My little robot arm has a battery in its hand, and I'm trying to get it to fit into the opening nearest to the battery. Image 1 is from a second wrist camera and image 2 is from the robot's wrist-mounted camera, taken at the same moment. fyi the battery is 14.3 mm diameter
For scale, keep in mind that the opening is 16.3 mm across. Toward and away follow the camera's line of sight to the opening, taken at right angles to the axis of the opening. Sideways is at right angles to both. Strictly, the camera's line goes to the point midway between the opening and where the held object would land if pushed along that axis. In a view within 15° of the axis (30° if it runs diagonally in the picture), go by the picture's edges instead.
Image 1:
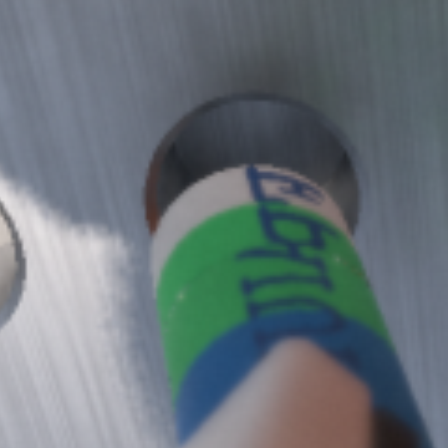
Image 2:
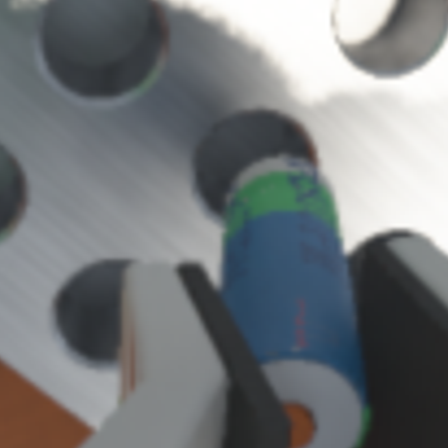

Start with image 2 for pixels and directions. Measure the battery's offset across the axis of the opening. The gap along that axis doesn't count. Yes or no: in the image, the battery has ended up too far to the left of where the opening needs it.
No
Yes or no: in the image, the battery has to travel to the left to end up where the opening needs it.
Yes
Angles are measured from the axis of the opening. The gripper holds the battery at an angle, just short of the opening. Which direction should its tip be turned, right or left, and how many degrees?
Left, 9.5 degrees
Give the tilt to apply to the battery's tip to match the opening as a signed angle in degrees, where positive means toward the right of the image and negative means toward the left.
-9.5°
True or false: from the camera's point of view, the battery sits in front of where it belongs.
False
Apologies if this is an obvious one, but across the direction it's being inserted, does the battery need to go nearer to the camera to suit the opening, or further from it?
nearer
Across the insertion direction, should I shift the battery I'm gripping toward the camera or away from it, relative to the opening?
I should shift it toward the camera.
